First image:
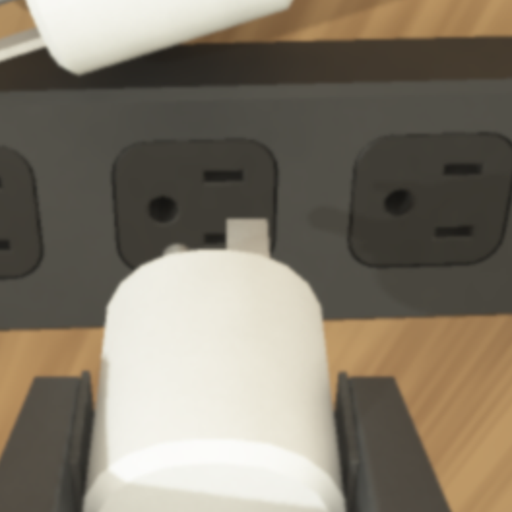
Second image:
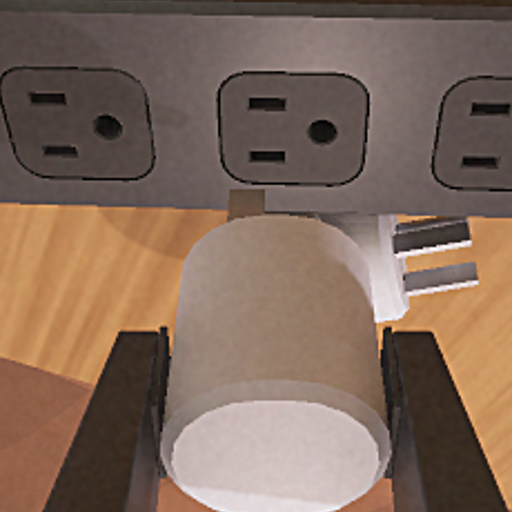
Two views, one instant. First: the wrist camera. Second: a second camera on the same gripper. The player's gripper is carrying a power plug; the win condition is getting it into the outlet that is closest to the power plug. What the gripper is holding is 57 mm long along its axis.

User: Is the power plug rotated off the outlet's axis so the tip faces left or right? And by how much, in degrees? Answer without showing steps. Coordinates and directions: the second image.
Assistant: Left, 3°

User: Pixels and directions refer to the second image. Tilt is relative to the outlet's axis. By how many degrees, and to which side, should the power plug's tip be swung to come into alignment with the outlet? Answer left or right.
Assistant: 3 degrees, right

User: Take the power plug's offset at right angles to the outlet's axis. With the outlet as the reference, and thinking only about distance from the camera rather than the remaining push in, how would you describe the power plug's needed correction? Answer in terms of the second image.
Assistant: Closer to the camera

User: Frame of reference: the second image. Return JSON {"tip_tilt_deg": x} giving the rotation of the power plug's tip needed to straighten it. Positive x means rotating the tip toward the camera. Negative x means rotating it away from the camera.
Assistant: {"tip_tilt_deg": 6}

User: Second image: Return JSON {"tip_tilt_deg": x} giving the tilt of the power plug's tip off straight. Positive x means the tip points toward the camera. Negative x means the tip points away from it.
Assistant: {"tip_tilt_deg": -6}
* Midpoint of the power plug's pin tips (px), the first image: [214, 254]
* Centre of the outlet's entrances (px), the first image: [195, 209]
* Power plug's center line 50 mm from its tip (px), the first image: [214, 491]
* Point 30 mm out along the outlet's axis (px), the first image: [202, 300]
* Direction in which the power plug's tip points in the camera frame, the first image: [0.01, -0.67, 0.75]
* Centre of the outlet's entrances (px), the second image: [292, 131]
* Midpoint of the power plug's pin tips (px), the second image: [275, 219]
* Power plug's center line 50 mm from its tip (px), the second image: [275, 425]
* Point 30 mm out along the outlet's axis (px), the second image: [286, 234]
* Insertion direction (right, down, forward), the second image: [0.06, -0.74, 0.68]
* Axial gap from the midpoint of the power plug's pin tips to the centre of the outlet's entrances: 22.2 mm
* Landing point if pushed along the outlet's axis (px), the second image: [281, 146]
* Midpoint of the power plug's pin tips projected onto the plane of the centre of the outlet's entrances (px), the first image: [208, 191]
